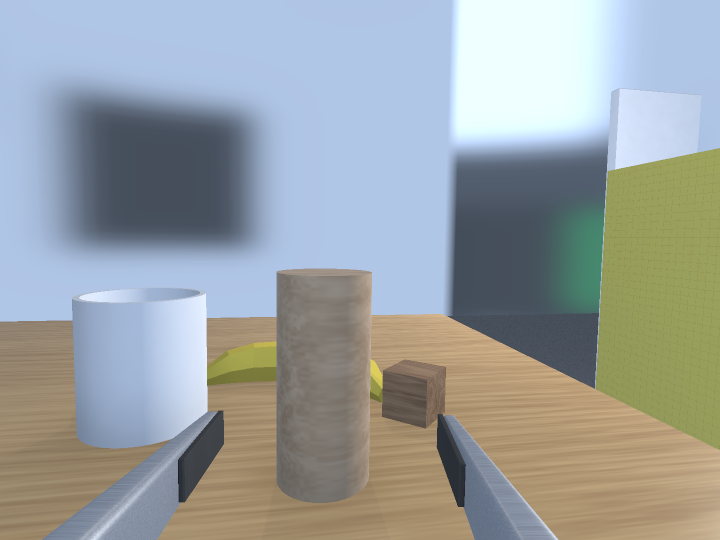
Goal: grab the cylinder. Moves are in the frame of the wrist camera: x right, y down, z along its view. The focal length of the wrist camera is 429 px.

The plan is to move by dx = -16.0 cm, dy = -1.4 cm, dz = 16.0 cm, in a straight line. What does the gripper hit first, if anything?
The cylinder

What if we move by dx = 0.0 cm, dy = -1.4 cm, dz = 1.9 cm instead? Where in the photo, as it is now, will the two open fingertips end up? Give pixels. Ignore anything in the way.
(239, 373) and (428, 376)

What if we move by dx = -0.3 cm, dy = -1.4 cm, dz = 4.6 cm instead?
(249, 359) and (412, 361)
